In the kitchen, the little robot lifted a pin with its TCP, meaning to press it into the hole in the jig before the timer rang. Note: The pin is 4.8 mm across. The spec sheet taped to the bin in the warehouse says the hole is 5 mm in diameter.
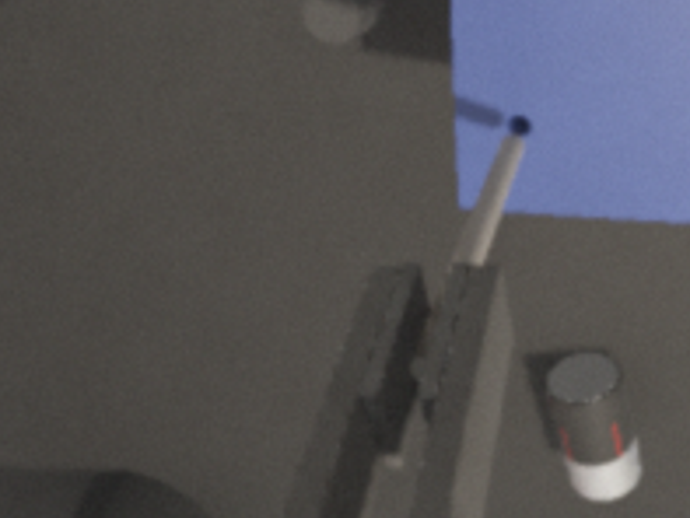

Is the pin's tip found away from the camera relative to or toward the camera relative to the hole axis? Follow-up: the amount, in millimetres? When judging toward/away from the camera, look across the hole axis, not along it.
Toward, 0.6 mm

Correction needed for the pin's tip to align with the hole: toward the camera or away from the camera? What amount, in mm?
Away, 0.6 mm

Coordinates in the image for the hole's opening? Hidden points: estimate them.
(518, 126)

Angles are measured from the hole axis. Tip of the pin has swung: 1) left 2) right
2

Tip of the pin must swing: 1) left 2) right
1

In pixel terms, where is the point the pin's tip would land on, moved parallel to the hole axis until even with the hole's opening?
(518, 123)

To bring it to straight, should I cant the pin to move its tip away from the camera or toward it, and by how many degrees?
Tip toward the camera, 4.8°

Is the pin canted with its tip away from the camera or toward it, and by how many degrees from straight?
Tip away from the camera, 4.8°

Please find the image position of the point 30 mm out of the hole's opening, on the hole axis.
(496, 208)

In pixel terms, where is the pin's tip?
(512, 145)

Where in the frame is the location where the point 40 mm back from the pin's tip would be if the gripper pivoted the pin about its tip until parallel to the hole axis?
(479, 269)
